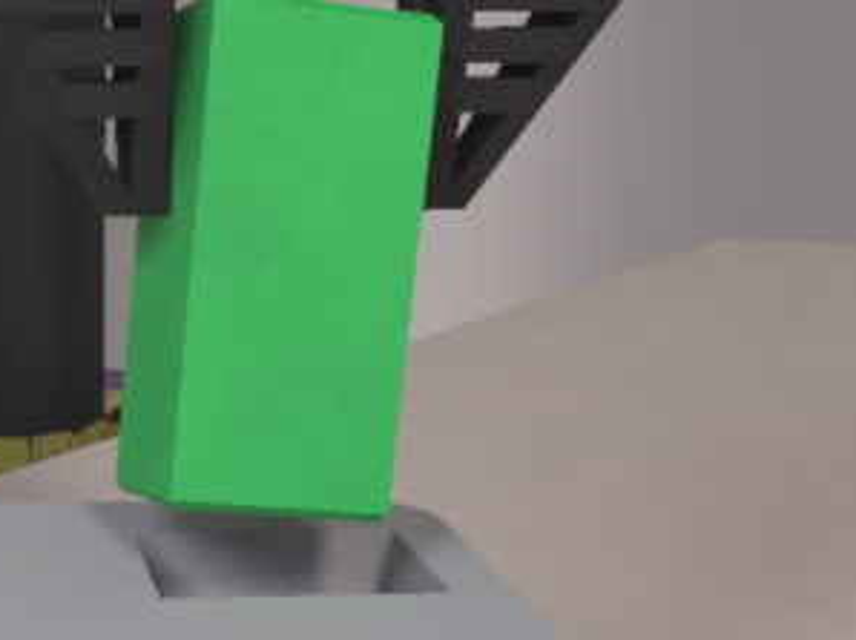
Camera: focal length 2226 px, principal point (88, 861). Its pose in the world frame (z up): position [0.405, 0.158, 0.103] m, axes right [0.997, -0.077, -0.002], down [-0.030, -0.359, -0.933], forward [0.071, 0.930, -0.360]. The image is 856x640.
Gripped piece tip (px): (246, 506)
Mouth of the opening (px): (283, 561)
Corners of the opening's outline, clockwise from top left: (131, 533), (392, 528), (452, 592), (160, 599)
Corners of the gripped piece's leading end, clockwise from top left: (124, 491), (309, 504), (376, 522), (175, 509)
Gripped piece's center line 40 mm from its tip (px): (288, 75)
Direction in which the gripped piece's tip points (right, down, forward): [-0.08, 0.97, 0.22]
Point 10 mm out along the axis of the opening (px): (286, 458)
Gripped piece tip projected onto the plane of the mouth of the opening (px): (245, 553)
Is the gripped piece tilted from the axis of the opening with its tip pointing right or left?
Left
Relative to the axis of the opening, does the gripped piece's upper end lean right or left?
Right
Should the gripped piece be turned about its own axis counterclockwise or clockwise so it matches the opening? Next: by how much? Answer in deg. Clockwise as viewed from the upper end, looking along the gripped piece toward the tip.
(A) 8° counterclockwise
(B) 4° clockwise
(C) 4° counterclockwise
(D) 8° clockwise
D
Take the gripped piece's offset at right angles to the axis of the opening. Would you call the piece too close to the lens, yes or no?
No
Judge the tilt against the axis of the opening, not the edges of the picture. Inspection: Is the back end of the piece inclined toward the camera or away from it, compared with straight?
The back end is inclined 8° away from the camera.
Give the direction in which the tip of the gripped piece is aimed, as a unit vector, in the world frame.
[-0.09, -0.13, -0.99]
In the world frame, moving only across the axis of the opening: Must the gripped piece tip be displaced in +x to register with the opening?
Yes
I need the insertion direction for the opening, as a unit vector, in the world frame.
[0.00, 0.00, -1.00]
